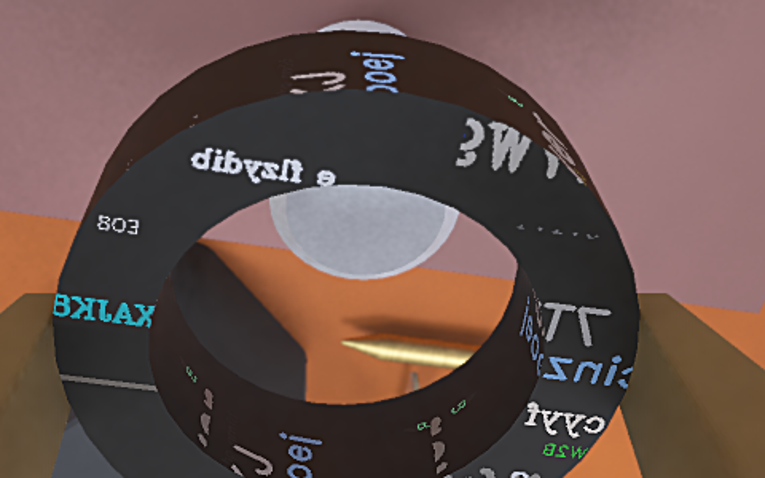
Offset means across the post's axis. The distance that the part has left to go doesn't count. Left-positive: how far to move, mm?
-2.6 mm
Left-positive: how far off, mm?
2.6 mm
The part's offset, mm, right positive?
-2.6 mm
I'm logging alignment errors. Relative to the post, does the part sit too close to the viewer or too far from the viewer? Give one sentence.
It sits too close to the viewer.
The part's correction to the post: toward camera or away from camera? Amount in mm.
Away from camera, 6.0 mm.
